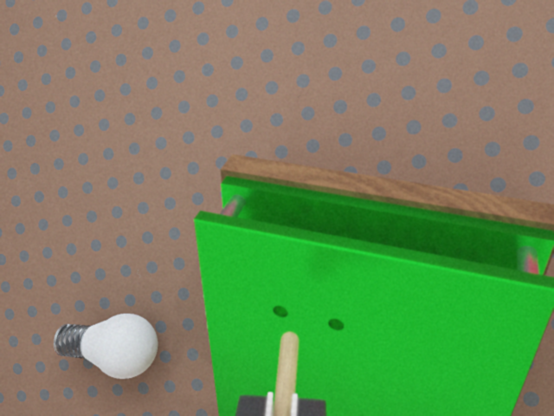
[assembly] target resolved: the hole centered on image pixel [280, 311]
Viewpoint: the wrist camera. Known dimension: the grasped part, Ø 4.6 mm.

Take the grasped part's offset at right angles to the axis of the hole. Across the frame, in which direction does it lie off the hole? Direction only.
right
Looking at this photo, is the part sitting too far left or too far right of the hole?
It's sitting too far right.
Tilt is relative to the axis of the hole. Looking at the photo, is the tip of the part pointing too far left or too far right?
It's pointing too far left.
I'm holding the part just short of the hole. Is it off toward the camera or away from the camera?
It's off toward the camera.
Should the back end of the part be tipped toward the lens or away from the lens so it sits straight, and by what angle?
Away from the lens, 4.1°
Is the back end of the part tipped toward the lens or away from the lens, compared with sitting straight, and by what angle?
Toward the lens, 4.1°
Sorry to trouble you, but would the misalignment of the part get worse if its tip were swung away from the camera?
Yes
